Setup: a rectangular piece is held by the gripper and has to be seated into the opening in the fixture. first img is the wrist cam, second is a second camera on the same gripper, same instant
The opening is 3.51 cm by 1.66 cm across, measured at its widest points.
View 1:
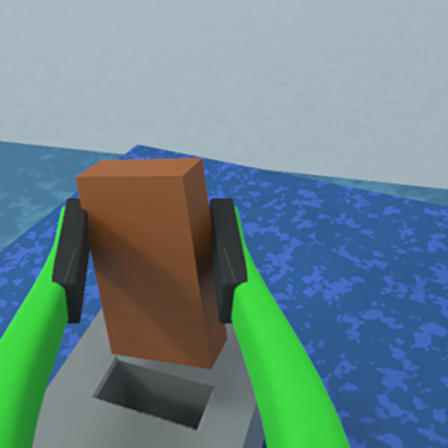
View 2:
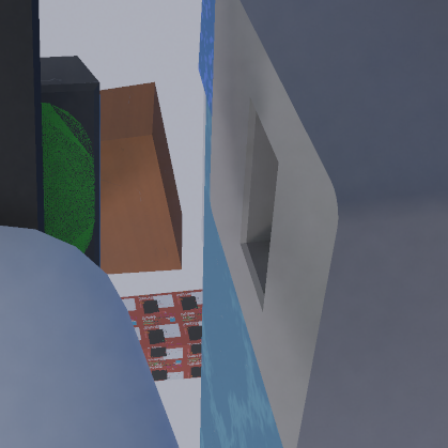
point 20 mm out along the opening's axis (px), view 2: [146, 220]
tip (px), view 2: [168, 179]
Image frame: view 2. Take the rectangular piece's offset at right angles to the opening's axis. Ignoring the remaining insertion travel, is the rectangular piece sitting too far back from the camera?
Yes.
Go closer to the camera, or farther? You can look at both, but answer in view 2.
Closer.
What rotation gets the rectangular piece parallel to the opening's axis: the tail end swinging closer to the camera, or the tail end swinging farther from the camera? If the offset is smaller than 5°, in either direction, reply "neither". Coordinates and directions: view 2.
closer
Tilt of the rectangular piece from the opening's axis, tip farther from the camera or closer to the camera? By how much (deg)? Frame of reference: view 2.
closer, 13°
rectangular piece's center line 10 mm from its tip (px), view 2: [116, 184]
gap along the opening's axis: 14.9 mm
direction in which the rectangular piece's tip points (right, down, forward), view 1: [0.16, 0.95, 0.27]
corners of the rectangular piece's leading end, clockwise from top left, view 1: [133, 326], [227, 338], [211, 369], [111, 353]
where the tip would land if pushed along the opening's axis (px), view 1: [173, 378]
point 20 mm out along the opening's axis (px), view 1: [148, 346]
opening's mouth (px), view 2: [256, 208]
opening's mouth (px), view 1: [154, 390]
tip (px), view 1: [169, 346]
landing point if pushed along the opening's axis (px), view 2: [249, 169]
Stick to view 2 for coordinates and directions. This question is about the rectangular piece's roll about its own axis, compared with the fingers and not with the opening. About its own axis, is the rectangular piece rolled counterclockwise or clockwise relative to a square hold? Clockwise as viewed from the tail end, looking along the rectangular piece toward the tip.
clockwise
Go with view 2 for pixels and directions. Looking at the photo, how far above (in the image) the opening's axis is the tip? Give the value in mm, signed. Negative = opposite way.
7.3
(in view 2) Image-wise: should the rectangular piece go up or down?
Down
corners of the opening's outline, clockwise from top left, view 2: [251, 104], [276, 163], [261, 305], [241, 243]
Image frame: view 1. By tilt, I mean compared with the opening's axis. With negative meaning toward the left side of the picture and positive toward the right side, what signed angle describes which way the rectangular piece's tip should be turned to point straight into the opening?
-2°
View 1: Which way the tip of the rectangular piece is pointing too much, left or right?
It points too much to the right.
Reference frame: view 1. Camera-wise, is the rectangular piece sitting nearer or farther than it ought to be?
farther
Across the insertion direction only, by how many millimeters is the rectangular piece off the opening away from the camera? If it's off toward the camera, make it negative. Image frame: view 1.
+3.7 mm
